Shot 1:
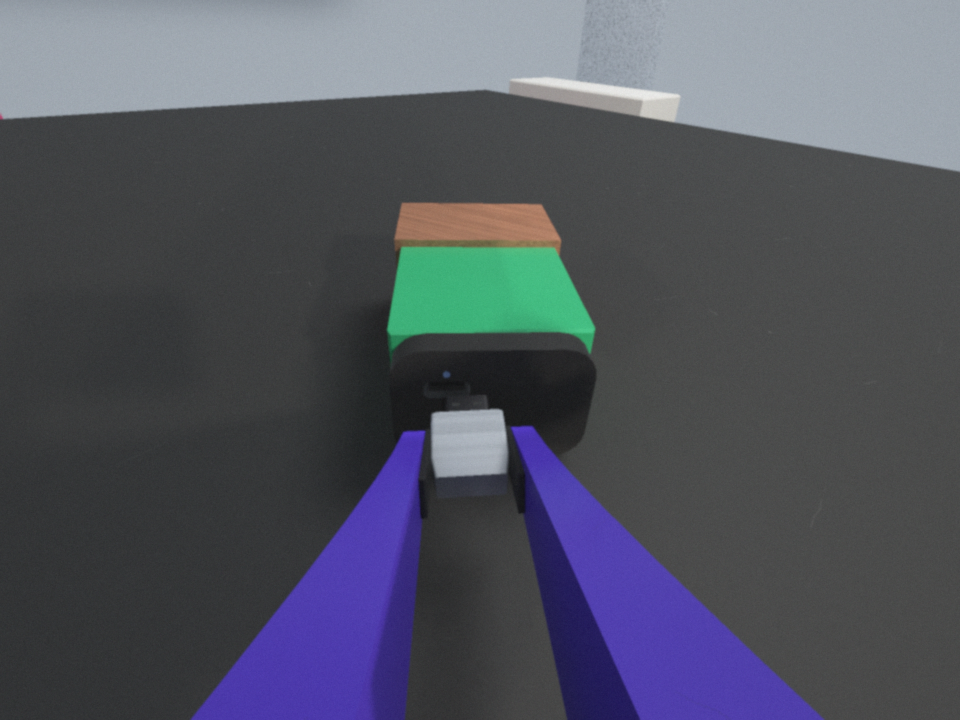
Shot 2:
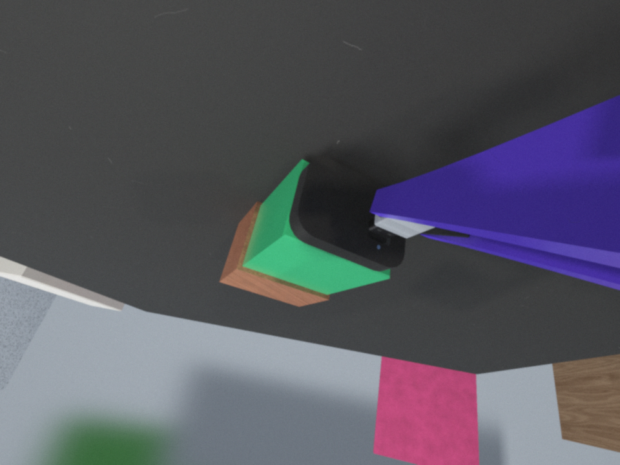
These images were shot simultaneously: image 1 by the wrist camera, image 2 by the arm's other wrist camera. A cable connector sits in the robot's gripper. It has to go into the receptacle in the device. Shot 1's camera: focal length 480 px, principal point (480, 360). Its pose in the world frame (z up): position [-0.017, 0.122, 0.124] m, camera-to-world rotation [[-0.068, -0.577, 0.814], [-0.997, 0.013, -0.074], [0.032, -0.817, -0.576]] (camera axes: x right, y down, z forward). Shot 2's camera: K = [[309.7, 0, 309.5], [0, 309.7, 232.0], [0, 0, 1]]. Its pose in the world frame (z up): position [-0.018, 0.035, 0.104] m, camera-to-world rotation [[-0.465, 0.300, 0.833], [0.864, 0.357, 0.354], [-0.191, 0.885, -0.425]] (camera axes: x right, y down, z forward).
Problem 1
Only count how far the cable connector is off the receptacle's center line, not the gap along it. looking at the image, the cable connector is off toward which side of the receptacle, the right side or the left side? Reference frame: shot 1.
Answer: the right side
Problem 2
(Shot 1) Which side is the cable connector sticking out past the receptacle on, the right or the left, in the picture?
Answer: right
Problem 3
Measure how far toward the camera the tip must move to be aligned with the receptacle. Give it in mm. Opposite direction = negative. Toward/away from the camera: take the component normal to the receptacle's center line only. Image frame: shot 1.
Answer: -0.3
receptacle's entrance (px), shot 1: (446, 389)
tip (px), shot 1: (466, 402)
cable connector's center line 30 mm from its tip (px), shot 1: (471, 484)
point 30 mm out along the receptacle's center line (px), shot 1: (448, 464)
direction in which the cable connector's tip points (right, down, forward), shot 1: [-0.07, -0.58, 0.81]
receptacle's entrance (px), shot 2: (379, 236)
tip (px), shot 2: (379, 229)
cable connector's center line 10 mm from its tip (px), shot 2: (394, 222)
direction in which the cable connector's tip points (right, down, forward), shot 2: [-0.47, 0.30, 0.83]
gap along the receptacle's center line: 6.9 mm
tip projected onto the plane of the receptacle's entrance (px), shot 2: (370, 233)
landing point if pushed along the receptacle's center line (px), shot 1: (465, 388)
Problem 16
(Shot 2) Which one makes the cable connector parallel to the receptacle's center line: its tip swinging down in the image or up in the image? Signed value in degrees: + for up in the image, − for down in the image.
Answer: 0
